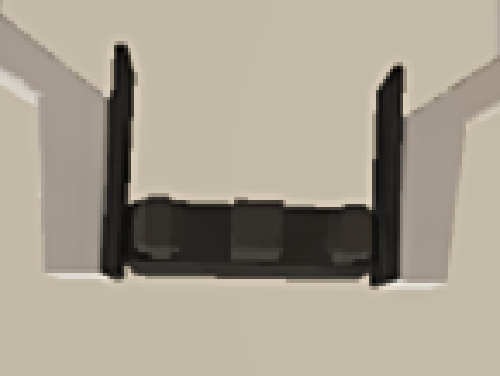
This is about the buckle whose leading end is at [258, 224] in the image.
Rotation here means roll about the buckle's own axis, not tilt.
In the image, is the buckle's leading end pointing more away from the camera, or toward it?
Toward

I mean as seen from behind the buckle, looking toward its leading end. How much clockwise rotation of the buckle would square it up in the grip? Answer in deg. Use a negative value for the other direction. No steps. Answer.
0
